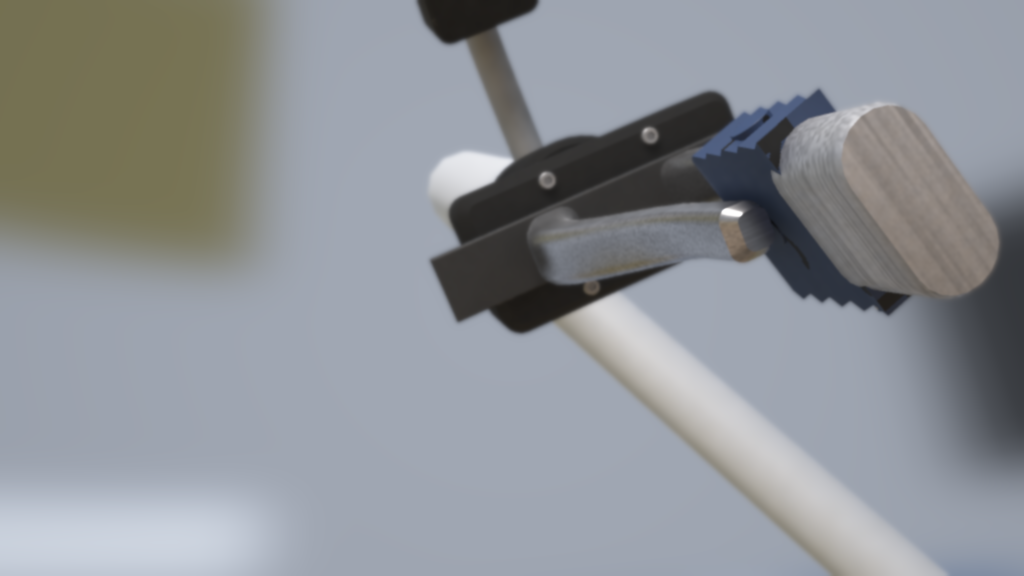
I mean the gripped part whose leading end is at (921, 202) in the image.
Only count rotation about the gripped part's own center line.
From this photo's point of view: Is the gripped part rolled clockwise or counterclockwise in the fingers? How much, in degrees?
Counterclockwise, 17 deg
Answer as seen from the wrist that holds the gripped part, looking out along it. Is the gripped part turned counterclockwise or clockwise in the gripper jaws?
Clockwise
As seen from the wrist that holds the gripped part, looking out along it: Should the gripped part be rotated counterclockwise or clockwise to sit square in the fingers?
Counterclockwise
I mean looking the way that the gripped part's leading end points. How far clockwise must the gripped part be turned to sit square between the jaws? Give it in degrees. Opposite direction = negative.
-17
